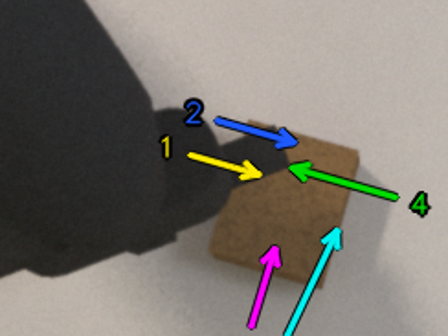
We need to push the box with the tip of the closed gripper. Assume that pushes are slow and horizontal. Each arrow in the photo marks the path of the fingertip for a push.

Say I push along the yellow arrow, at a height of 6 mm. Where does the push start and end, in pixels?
From [190, 155] to [258, 174]

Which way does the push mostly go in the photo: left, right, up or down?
right

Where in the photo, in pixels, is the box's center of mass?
[285, 205]

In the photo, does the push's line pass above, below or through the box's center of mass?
Above it

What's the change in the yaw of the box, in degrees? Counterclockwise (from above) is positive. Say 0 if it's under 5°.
-17
